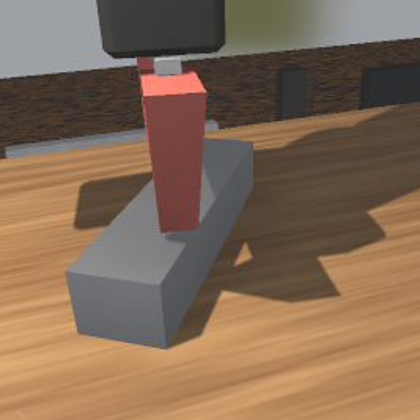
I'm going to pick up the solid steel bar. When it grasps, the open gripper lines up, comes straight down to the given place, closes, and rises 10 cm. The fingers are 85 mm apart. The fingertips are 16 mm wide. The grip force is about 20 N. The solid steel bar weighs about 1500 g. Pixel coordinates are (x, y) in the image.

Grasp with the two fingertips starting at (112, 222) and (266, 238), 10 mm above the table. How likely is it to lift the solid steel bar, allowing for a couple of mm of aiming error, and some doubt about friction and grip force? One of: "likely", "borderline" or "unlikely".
borderline
